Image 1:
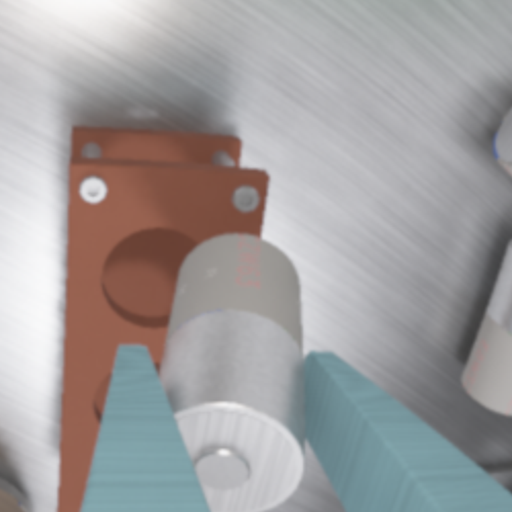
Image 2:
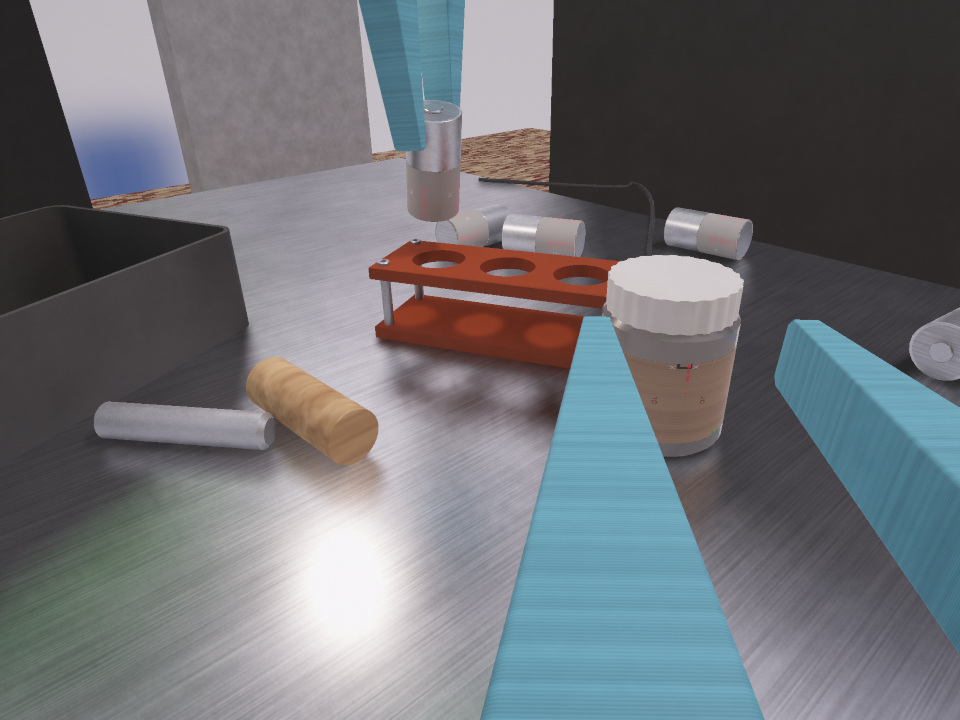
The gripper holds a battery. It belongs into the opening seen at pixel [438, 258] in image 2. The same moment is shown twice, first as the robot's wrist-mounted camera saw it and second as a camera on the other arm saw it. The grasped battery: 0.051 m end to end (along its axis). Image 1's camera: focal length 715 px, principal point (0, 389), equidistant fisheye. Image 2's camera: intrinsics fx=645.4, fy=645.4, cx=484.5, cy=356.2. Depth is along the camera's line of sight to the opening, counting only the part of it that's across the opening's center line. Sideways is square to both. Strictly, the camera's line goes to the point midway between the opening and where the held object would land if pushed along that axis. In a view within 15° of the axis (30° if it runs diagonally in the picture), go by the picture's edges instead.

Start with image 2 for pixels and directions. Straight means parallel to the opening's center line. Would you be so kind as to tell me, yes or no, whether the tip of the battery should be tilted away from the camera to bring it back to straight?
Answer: No
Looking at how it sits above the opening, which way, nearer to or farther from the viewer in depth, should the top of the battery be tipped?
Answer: Away from the viewer
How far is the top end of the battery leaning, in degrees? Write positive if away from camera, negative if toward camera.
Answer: -14°
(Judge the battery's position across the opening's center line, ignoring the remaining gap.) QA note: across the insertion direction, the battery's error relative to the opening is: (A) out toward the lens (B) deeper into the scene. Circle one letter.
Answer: B
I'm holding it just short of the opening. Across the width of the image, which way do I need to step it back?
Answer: To the right.
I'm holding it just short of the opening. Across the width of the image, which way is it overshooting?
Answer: To the left.
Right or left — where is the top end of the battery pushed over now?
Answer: It is pushed over to the right.
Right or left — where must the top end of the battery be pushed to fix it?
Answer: It must be pushed to the left.
